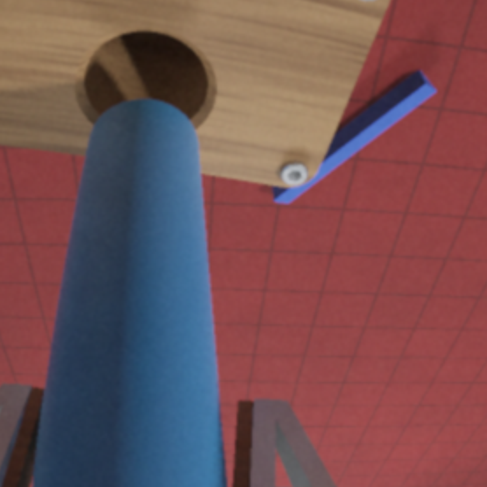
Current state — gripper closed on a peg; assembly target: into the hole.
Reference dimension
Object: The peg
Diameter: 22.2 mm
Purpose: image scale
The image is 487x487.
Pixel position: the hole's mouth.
(145, 89)
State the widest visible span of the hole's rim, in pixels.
125
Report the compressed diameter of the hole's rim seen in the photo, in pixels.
103
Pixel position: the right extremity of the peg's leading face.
(187, 149)
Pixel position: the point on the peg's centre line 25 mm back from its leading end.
(139, 214)
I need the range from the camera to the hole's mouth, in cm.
14.1 cm
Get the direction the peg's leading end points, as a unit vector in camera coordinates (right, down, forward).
[-0.10, -0.67, 0.74]
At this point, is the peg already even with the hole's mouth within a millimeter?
No
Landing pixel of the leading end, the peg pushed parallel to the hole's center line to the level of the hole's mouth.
(147, 114)
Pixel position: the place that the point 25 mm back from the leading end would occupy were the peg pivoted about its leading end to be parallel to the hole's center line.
(132, 232)
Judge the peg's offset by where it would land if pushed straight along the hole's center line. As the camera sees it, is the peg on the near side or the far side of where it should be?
the far side
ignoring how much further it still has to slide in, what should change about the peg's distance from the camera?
make it closer
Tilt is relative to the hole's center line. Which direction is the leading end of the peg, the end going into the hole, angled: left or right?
left
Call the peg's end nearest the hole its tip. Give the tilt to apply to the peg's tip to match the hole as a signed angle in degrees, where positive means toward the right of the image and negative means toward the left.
+1.8°
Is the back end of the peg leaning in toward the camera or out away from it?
toward
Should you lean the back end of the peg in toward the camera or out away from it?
away
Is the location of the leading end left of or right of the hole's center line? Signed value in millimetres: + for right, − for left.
1
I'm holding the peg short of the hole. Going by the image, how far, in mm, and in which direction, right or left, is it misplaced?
1 mm, right
